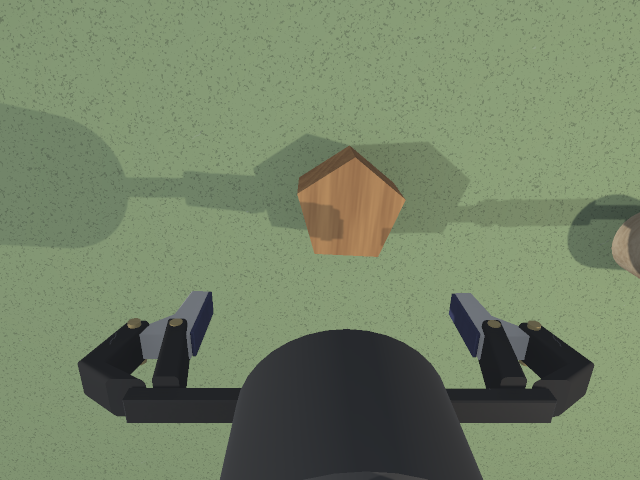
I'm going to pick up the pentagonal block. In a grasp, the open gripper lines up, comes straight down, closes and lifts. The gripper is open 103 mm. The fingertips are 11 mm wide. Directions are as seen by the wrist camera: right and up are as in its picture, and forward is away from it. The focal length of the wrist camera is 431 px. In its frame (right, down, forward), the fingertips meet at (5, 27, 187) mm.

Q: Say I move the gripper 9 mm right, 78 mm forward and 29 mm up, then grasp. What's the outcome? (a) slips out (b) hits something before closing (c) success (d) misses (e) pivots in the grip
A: c

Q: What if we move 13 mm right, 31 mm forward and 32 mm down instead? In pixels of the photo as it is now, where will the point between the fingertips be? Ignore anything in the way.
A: (356, 357)

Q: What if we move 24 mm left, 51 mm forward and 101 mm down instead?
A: (286, 473)

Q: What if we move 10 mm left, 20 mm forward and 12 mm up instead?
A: (309, 271)

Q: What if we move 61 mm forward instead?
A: (329, 287)
